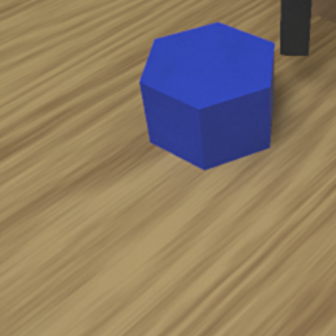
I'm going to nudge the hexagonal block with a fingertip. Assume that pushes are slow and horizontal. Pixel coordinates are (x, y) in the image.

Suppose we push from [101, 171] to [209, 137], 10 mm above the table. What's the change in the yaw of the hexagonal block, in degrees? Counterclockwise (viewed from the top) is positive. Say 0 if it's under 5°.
26
